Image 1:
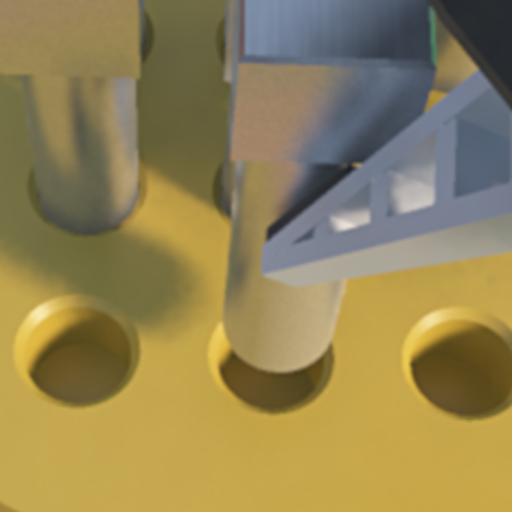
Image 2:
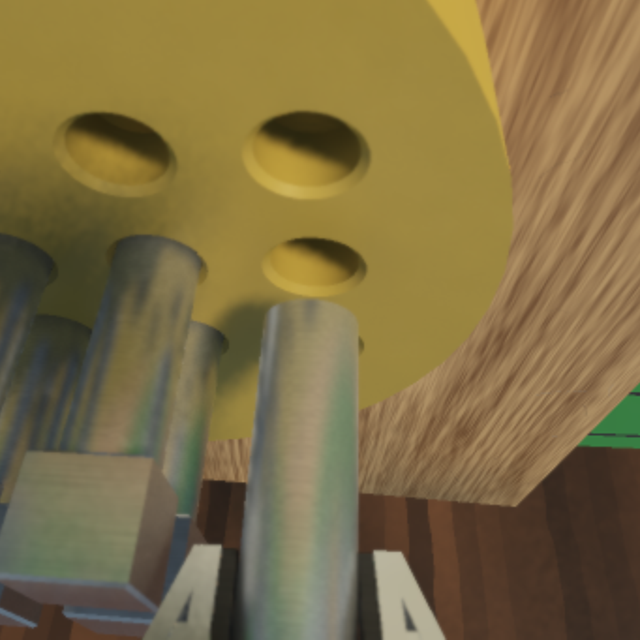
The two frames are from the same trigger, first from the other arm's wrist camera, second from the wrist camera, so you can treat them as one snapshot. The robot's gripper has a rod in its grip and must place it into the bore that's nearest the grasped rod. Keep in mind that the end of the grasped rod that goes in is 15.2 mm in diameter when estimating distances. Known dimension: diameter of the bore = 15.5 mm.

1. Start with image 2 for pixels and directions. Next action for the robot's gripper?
It's lined up and straight, so slide it straight in.
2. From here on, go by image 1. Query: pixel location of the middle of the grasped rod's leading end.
(278, 321)
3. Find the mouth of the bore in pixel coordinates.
(271, 356)
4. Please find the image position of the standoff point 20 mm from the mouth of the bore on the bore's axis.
(283, 286)
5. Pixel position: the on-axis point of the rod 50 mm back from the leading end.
(319, 82)
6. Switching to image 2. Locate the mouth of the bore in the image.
(314, 268)
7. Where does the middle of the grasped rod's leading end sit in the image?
(311, 323)
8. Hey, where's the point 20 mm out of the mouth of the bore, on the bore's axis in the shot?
(307, 378)
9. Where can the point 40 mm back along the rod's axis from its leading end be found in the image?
(295, 611)
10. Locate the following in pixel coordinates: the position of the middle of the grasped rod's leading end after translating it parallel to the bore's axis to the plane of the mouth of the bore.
(314, 268)
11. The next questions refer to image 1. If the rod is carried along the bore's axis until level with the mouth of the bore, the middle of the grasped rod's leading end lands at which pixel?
(271, 356)
